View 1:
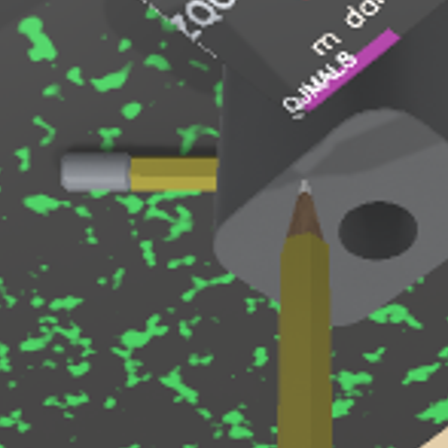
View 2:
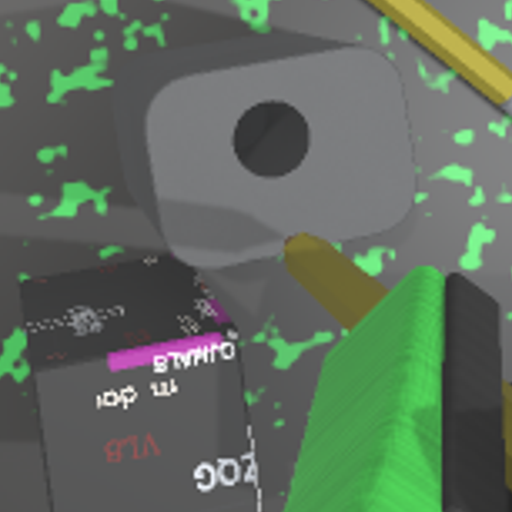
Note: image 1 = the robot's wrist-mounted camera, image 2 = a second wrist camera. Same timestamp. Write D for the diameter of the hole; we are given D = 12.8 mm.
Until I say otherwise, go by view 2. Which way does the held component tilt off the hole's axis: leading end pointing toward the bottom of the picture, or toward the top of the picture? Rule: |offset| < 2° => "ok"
ok

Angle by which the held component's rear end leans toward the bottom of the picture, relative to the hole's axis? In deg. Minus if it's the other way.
0

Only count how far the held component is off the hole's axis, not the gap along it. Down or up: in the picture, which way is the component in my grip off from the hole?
down

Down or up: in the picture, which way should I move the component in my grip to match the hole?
up

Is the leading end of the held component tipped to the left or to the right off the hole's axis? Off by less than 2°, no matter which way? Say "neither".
neither

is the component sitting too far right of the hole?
yes

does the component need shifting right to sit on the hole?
no
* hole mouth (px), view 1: (378, 231)
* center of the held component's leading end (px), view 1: (304, 181)
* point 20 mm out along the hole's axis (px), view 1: (382, 321)
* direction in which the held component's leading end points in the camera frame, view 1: [0.00, -0.75, 0.66]
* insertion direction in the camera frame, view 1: [0.00, -0.75, 0.66]
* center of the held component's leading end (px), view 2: (286, 238)
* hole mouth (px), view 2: (271, 139)
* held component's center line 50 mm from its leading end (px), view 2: (357, 300)
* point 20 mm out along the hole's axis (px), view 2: (295, 153)
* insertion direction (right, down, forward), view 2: [-0.30, -0.01, 0.95]
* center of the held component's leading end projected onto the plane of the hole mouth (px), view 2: (285, 237)
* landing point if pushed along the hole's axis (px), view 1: (304, 176)
